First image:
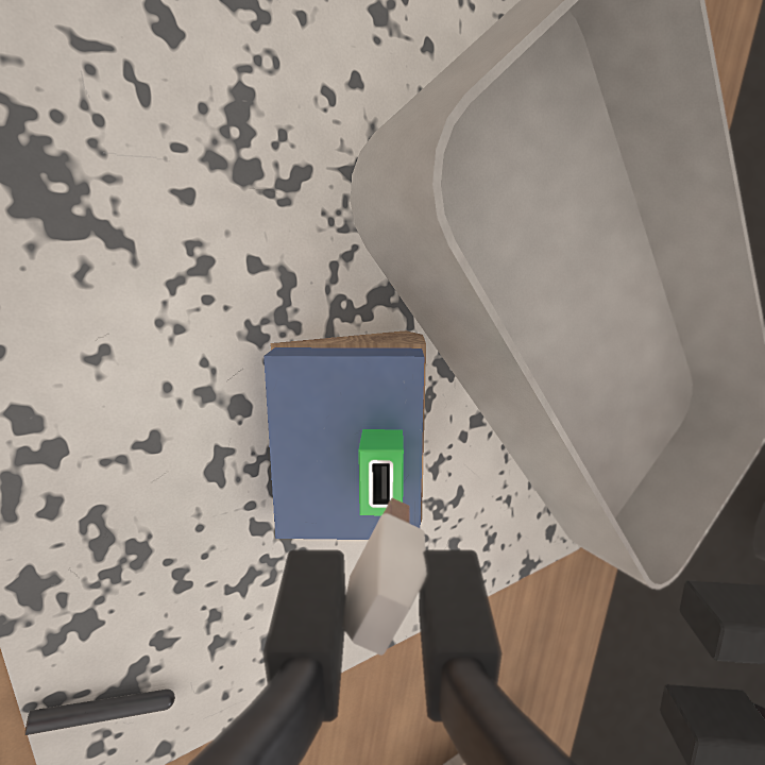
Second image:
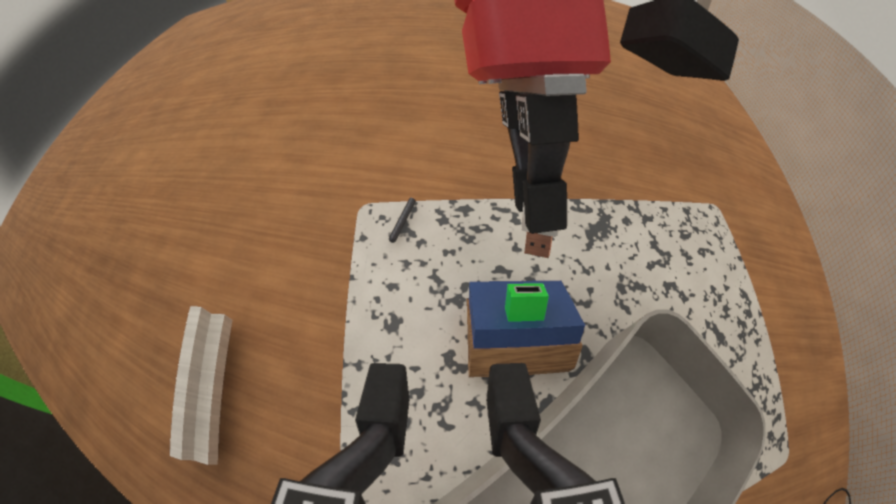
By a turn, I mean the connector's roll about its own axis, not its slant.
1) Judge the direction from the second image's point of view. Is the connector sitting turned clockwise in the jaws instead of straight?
Yes
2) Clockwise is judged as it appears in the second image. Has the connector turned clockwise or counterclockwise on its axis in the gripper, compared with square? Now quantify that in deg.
Clockwise, 25°
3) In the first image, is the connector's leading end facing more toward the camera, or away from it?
Away
